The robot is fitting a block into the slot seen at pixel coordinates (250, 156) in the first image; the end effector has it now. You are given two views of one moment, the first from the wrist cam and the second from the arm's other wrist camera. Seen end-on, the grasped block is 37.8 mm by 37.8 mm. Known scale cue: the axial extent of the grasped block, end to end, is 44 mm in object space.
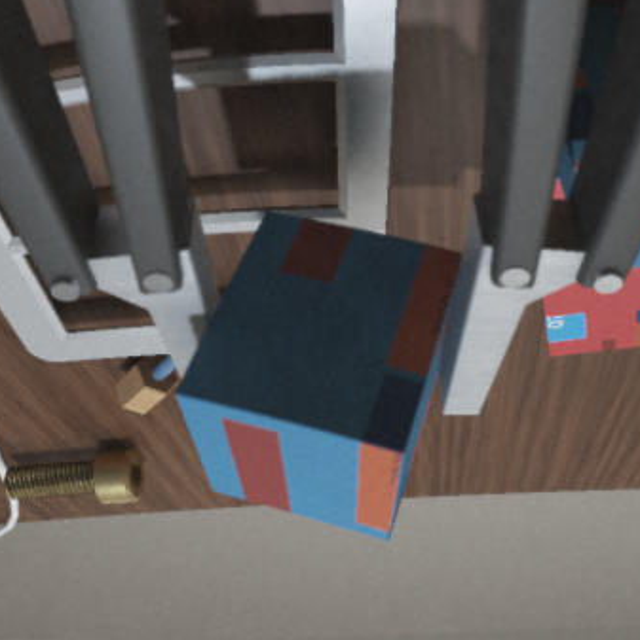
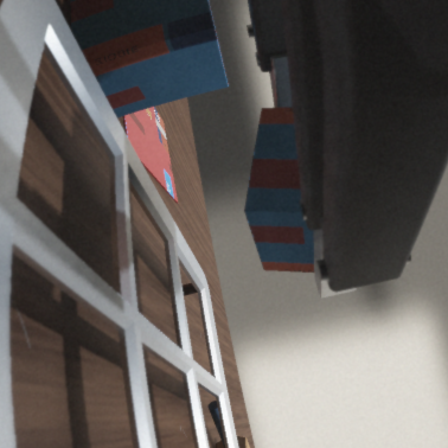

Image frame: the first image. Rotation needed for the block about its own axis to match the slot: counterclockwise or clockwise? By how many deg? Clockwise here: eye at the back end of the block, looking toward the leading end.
0°

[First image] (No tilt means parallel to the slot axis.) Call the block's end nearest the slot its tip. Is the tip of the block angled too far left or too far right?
Too far right

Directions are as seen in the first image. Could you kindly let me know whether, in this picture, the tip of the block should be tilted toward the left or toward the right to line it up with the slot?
The tip should be tilted toward the left.

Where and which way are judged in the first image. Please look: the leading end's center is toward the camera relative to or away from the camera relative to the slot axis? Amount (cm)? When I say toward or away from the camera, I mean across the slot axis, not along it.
away, 1.0 cm

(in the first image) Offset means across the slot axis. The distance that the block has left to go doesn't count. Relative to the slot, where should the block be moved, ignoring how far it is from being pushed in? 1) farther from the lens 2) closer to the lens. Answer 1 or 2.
2

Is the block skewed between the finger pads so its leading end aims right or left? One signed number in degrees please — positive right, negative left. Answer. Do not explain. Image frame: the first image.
18

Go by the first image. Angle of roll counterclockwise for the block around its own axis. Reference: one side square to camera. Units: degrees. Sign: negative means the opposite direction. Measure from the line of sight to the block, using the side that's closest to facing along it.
12

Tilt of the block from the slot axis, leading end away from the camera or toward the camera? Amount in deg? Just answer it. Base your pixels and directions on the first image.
0°

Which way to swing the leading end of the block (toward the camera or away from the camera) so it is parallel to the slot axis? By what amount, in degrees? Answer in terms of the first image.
0°

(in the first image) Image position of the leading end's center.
[361, 292]

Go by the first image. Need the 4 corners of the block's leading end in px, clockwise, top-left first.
[266, 210], [463, 252], [440, 366], [281, 327]

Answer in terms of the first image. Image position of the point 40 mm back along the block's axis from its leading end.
[300, 455]

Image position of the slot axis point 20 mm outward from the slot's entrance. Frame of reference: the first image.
[245, 217]

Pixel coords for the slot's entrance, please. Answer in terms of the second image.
[159, 266]

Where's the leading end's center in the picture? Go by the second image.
[262, 191]

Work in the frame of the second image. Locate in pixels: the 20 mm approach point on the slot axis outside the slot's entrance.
[229, 248]

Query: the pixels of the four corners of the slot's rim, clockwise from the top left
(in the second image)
[130, 171], [172, 239], [187, 349], [140, 306]

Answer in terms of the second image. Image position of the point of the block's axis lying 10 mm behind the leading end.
[293, 192]

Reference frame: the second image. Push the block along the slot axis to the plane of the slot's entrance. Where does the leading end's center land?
[163, 216]

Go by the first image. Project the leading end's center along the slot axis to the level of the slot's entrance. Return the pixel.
[356, 188]

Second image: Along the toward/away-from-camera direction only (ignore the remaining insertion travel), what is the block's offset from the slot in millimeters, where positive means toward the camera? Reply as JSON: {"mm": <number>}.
{"mm": -22}

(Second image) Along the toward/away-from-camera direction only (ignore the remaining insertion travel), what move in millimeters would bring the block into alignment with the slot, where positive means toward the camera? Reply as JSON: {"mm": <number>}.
{"mm": 22}

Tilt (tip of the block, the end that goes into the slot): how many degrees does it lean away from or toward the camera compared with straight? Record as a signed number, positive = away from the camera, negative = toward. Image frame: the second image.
11°

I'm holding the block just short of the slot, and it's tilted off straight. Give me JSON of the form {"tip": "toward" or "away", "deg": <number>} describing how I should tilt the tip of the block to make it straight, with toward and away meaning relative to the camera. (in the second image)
{"tip": "toward", "deg": 11}
